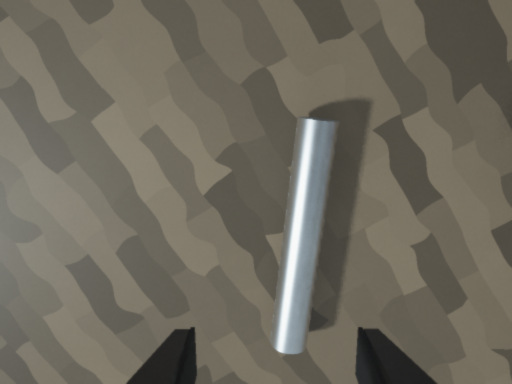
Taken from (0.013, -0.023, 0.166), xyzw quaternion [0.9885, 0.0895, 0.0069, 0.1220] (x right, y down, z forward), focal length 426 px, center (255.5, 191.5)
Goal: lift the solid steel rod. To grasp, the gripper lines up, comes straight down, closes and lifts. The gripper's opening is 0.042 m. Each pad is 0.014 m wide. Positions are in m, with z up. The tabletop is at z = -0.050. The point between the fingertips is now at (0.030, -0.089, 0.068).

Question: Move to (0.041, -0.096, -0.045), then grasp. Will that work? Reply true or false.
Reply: true

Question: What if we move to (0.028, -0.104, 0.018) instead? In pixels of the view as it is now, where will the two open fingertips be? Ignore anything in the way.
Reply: (205, 304) and (314, 304)

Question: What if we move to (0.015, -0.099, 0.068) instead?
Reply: (137, 375) and (294, 375)
